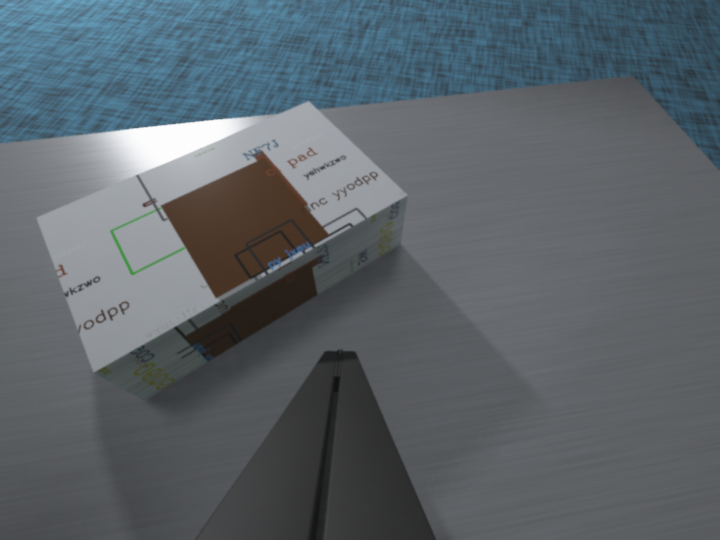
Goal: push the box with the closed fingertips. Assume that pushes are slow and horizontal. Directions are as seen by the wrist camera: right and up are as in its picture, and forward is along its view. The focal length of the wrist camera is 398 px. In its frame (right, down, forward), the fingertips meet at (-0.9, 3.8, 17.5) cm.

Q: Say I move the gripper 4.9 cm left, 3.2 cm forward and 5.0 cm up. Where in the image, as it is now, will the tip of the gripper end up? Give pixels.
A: (249, 246)

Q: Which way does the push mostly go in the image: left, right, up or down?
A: up

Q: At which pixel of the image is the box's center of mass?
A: (236, 232)

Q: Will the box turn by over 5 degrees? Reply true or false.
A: false

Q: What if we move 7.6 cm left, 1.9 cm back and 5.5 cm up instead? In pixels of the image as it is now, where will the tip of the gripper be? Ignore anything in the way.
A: (145, 226)

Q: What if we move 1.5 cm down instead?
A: (340, 391)
